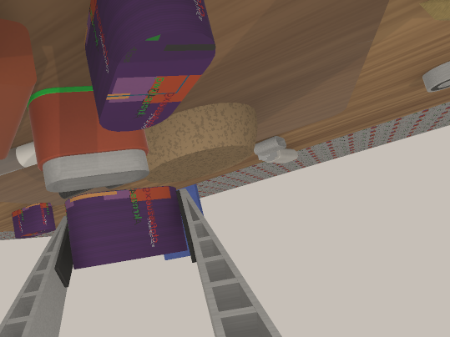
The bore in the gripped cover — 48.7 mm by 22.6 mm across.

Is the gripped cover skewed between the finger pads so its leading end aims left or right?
Right
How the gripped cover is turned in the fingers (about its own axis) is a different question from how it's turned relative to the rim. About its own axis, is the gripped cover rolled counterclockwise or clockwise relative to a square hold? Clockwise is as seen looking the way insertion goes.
Clockwise
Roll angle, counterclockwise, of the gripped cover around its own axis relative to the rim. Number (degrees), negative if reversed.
-4
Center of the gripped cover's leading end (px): [121, 196]
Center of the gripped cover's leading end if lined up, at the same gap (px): [102, 199]
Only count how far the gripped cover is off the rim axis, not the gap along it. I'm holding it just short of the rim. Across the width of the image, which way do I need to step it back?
To the left.
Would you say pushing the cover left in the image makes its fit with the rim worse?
No
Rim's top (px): [99, 181]
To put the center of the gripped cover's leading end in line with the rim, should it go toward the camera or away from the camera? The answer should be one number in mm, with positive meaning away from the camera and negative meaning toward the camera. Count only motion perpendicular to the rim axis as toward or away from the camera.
-2
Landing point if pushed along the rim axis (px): [118, 179]
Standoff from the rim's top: 8 mm
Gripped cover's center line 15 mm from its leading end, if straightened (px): [128, 227]
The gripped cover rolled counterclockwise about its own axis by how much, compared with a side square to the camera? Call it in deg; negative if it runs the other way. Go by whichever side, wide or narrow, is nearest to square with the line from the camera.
-19
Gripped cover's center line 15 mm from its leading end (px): [127, 227]
